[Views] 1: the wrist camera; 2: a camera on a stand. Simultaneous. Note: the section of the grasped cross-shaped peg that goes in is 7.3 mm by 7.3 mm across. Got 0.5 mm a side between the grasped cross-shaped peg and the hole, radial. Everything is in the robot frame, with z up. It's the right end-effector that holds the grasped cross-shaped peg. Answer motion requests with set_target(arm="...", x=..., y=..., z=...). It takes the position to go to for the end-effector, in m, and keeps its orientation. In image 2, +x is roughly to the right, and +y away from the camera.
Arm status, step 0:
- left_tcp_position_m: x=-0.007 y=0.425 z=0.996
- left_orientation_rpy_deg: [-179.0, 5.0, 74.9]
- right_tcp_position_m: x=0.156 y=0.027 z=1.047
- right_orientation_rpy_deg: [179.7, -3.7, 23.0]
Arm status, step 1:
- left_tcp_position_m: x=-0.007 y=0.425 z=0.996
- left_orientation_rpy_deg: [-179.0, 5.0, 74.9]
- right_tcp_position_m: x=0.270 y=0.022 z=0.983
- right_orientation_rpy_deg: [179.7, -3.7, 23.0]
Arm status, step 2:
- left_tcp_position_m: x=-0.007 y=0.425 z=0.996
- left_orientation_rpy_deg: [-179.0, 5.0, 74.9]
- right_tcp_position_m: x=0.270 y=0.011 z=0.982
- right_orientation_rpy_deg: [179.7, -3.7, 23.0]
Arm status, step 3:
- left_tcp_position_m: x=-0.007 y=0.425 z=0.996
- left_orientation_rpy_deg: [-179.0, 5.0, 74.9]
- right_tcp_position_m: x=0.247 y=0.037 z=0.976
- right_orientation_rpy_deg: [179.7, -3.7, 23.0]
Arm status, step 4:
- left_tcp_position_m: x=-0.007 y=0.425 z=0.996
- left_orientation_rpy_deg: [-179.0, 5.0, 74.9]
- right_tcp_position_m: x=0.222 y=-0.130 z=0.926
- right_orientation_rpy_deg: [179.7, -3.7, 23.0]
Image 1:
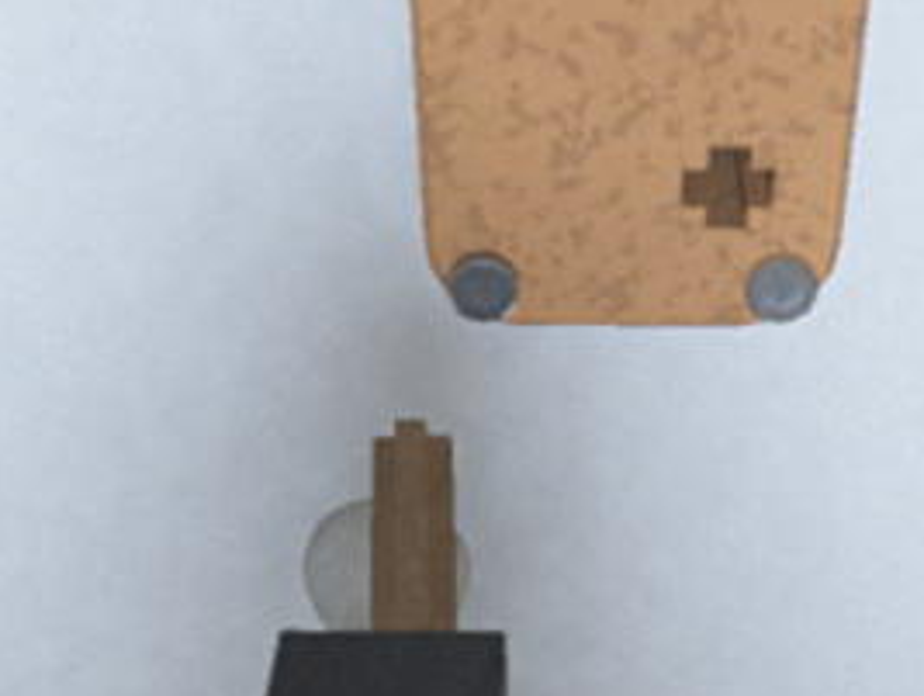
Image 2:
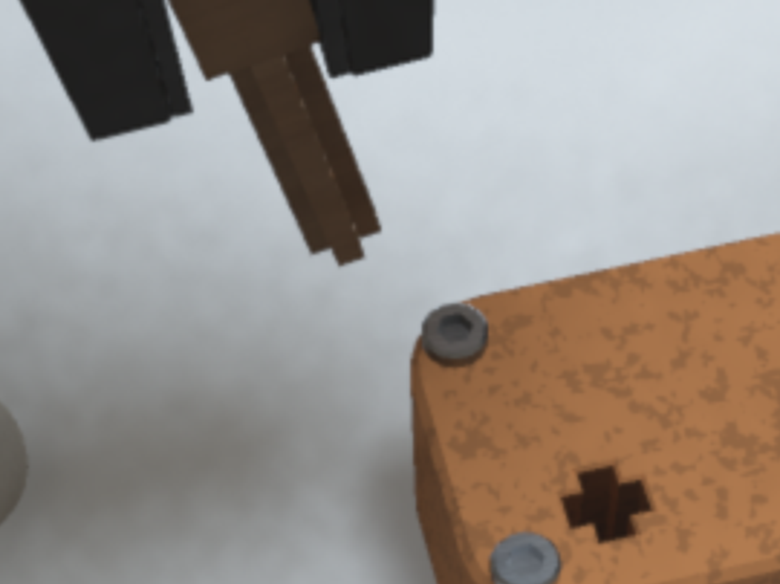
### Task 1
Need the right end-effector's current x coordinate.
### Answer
0.222 m

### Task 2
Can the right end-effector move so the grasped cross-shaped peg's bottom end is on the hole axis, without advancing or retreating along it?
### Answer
set_target(arm="right", x=0.251, y=-0.149, z=0.926)
